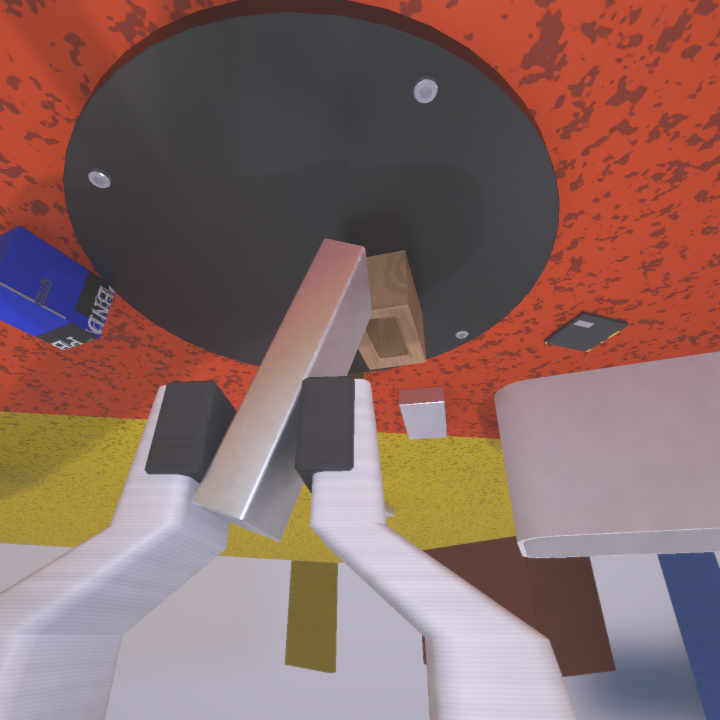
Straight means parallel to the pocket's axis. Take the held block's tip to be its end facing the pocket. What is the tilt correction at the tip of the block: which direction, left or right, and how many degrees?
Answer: Left, 19.6°
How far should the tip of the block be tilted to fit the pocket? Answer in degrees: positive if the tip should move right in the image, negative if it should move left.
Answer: -19.6°
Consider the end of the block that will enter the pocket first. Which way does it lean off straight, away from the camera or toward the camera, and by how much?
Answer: Toward the camera, 1.5°
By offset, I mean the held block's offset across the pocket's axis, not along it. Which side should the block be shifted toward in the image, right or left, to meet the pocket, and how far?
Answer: Right, 8.9 mm
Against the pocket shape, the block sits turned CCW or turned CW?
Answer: CW
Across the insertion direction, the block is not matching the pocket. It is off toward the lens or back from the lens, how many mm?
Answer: Toward the lens, 42.8 mm.
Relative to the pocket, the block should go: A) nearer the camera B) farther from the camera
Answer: B
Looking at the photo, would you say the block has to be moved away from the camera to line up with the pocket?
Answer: Yes
